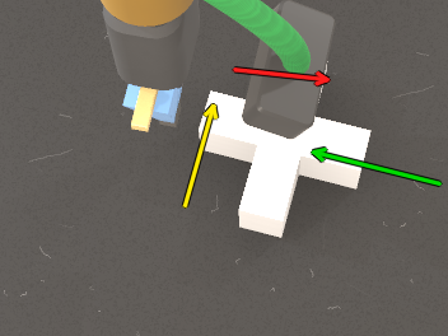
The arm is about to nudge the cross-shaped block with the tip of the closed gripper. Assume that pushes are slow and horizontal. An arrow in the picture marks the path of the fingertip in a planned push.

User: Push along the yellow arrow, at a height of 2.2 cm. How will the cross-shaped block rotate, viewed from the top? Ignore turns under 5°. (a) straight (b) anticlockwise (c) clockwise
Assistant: c
